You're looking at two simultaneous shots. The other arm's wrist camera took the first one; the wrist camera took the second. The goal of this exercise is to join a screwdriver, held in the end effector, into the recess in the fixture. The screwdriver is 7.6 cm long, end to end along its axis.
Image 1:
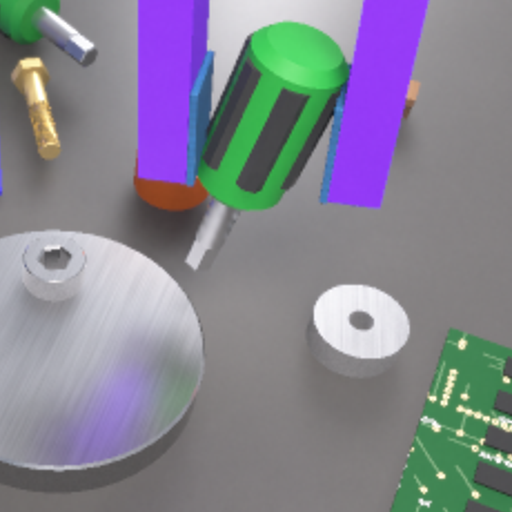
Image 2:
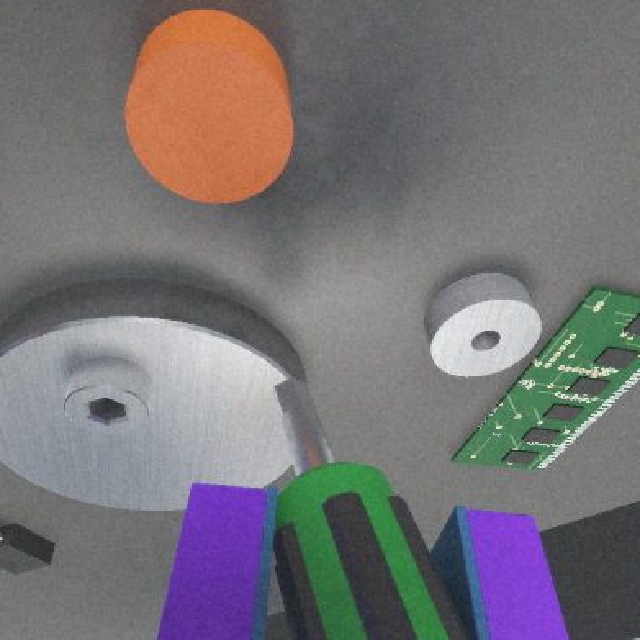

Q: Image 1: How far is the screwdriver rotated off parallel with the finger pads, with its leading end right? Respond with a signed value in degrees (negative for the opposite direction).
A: -17
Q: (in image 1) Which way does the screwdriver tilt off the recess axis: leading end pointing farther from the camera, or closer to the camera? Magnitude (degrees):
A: 5° closer
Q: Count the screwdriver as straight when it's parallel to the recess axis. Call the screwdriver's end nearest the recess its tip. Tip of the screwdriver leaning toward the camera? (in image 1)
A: Yes
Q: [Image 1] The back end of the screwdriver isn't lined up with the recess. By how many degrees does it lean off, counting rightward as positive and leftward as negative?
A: +11°
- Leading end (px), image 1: (198, 262)
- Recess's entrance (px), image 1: (54, 257)
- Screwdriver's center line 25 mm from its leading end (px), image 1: (228, 201)
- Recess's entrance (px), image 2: (107, 411)
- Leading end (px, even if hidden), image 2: (288, 389)
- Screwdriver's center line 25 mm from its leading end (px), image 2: (317, 471)
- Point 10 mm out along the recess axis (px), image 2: (100, 446)
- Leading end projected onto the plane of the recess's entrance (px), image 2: (288, 386)
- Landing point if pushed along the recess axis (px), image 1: (197, 264)
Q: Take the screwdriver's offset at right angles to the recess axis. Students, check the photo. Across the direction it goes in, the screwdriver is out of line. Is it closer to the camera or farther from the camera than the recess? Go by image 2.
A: Closer
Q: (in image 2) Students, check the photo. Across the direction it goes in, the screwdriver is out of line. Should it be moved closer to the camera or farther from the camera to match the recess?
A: Farther
